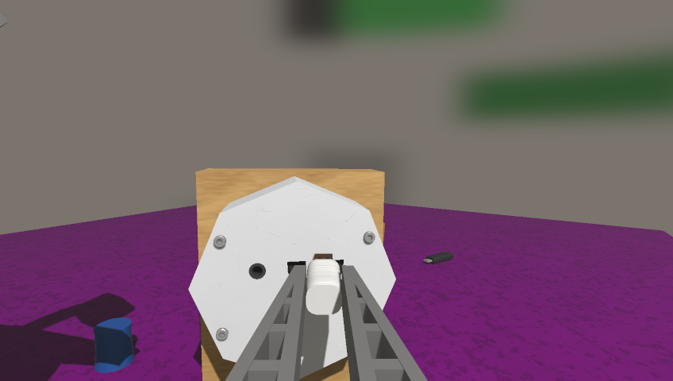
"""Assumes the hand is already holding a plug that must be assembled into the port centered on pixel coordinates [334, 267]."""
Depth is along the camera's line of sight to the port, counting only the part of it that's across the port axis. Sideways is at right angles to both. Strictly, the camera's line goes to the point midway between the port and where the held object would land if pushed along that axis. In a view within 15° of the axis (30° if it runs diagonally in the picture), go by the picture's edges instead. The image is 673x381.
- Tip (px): [323, 260]
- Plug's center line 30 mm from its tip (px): [323, 292]
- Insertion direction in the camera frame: [-0.16, -0.11, 0.98]
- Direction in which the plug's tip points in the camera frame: [-0.04, -0.18, 0.98]
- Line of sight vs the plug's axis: 22°
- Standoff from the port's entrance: 1 mm
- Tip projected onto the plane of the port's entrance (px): [323, 260]
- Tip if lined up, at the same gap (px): [334, 268]
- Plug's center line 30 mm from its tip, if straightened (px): [333, 286]

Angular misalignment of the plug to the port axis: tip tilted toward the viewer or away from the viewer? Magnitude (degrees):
Toward, 1°

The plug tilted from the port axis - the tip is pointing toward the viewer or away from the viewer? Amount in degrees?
Toward, 1°

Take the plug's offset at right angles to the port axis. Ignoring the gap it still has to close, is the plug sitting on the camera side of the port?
Yes

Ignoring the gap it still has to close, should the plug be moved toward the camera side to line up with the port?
No
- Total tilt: 8°
